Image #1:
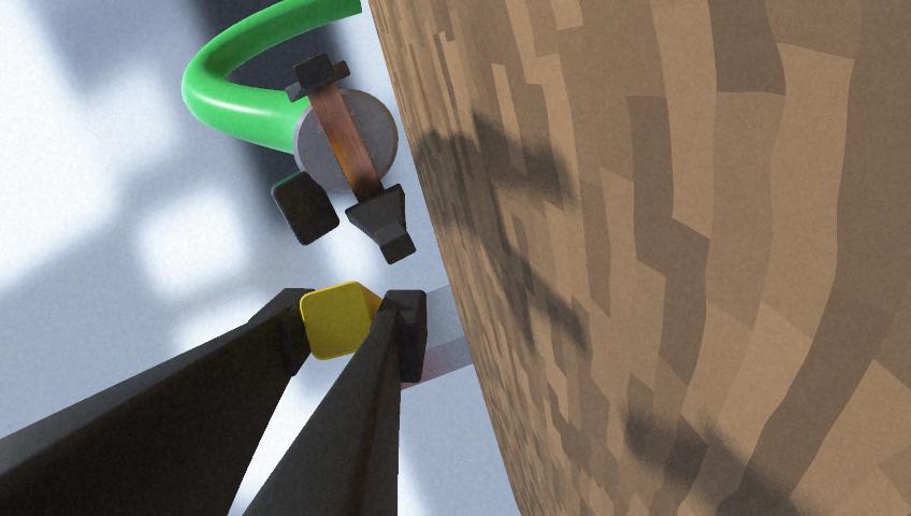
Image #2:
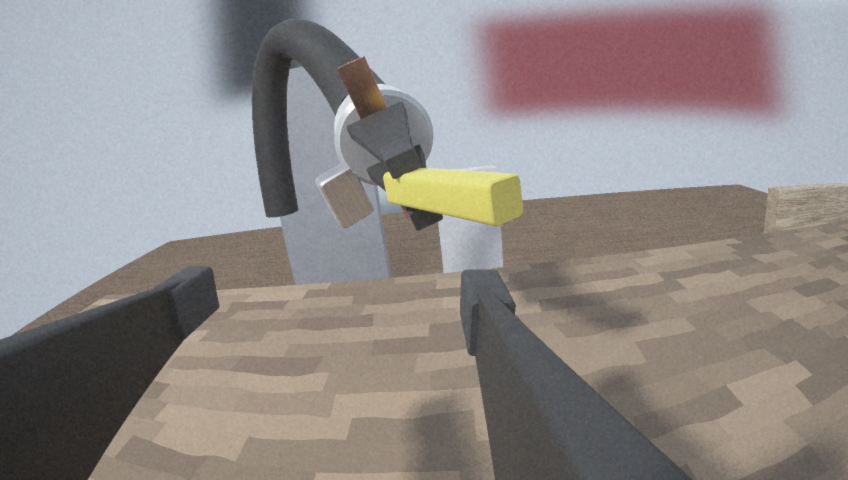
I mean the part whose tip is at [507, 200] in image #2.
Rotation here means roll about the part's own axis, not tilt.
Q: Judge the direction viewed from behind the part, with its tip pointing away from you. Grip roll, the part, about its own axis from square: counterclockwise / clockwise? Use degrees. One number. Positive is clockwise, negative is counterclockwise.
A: -17
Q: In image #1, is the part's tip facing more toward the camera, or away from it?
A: away
